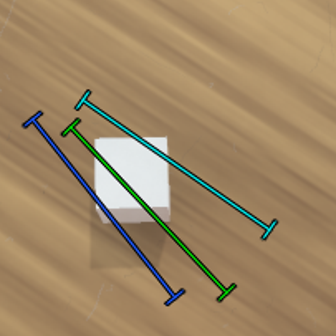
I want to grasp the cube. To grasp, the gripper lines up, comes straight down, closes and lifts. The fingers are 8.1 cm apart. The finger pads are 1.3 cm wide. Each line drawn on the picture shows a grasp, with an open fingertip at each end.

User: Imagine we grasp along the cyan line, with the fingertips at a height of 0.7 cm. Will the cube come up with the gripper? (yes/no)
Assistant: no
